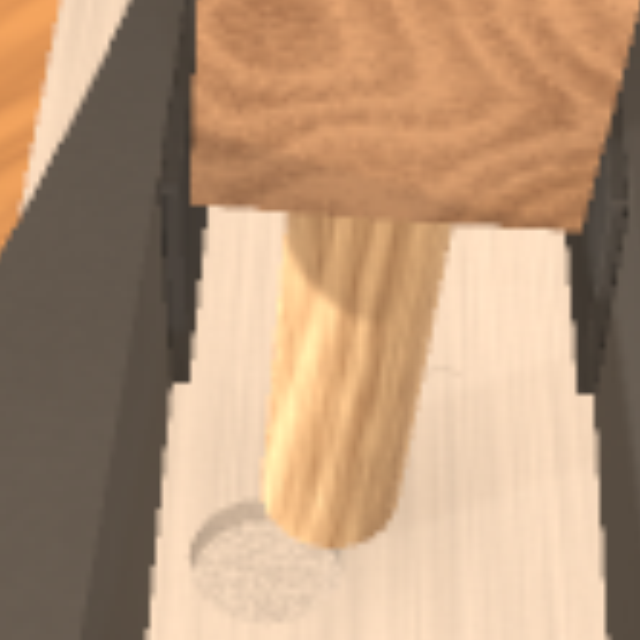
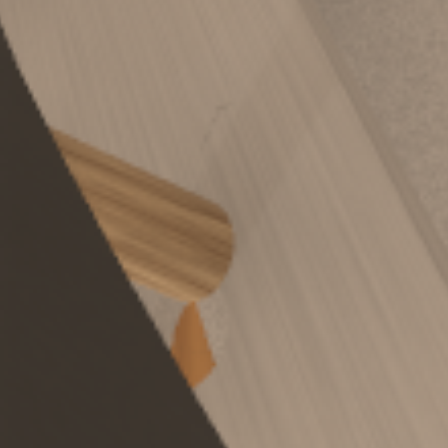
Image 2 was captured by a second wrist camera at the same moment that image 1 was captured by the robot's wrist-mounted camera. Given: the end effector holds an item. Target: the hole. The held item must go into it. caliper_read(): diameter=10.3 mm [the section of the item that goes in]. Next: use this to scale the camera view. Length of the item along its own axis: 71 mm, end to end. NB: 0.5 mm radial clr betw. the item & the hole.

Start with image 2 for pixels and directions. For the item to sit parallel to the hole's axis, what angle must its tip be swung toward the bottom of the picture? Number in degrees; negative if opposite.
1
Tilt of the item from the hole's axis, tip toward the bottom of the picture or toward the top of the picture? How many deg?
1° up
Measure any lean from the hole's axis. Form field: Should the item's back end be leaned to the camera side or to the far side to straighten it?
The back end should be leaned 5° to the far side.
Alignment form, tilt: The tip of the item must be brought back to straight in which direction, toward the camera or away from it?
The tip must be brought back 5° toward the camera.
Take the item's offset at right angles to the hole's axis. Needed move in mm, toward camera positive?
1.9 mm
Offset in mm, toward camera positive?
-1.9 mm
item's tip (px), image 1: (330, 489)
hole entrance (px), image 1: (266, 560)
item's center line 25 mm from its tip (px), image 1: (357, 300)
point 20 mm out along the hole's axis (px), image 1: (267, 400)
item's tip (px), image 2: (194, 250)
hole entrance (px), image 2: (186, 330)
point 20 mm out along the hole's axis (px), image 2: (20, 259)
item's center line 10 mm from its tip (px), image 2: (120, 217)
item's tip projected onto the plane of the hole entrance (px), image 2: (199, 252)
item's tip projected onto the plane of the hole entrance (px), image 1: (330, 494)
